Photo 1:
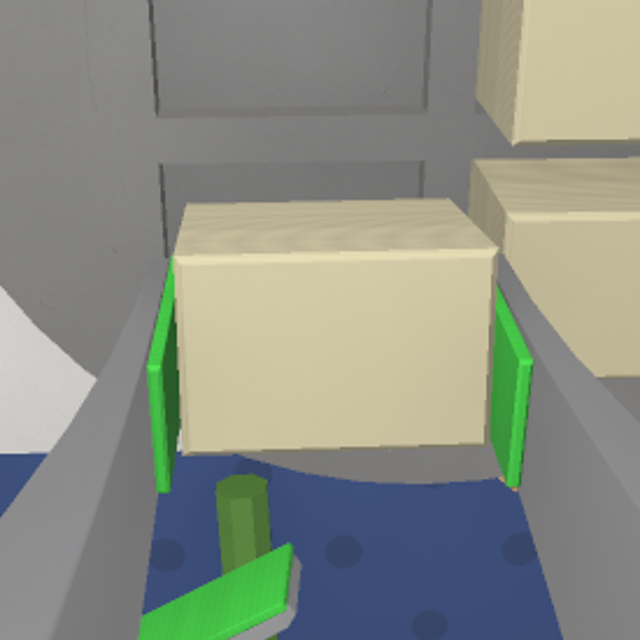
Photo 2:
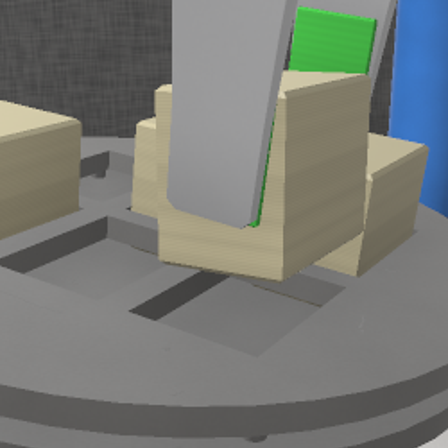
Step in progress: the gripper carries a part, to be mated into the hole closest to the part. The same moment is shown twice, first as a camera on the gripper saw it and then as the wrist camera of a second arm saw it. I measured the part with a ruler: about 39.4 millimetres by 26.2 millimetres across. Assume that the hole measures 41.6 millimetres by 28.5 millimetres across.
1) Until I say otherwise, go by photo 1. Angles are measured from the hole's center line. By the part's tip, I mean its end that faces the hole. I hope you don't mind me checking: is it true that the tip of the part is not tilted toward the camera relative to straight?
Yes
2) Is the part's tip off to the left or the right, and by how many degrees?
The left, 2°
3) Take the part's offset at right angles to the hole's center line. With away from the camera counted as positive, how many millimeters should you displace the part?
-2.3 mm
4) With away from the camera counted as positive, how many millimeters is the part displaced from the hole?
2.3 mm
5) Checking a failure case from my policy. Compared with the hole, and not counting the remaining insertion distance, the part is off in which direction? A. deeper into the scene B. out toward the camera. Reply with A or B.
A
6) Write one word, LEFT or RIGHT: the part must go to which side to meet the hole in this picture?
LEFT
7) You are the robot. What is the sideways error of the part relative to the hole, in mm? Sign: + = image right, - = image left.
+3.6 mm
